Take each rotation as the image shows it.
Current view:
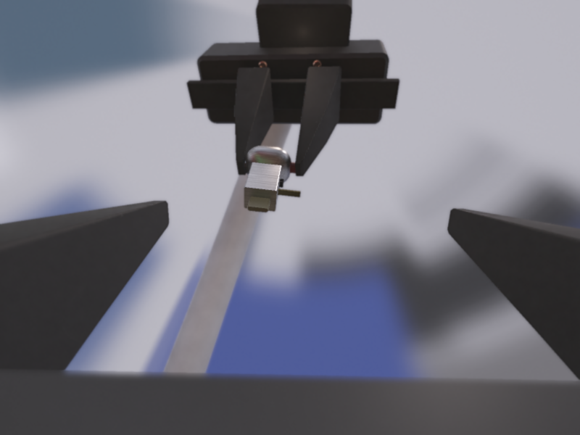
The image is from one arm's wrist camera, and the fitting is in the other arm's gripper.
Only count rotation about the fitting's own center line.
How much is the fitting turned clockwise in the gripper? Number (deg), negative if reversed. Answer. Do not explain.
7
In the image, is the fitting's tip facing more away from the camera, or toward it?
Toward
